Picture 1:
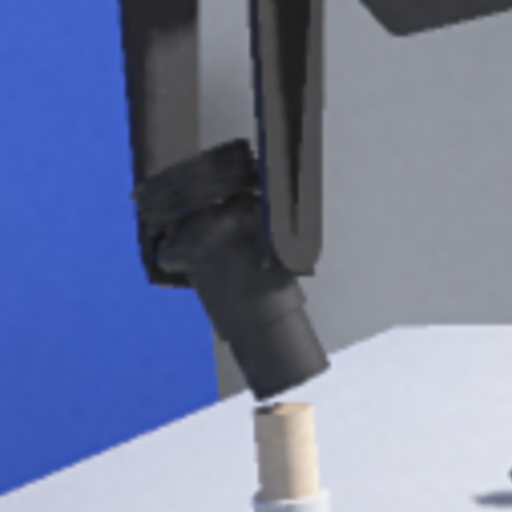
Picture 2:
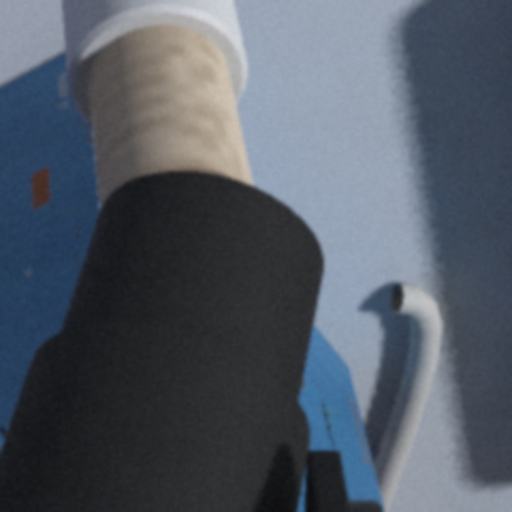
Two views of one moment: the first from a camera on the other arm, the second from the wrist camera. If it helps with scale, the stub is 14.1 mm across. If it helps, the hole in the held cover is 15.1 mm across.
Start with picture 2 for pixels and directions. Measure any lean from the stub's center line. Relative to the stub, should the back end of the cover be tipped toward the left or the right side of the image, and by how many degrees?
Toward the right side, 20 degrees
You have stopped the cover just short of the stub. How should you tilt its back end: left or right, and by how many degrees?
Right, 20°
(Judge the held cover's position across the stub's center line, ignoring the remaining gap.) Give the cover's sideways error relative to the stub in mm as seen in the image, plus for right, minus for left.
+2.4 mm
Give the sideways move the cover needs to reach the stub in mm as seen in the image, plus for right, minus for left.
-2.4 mm
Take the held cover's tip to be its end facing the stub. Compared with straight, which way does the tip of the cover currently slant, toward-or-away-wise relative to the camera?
Toward the camera
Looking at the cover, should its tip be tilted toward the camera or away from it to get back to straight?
away
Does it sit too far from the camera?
No.
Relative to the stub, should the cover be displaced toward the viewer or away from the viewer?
Away from the viewer
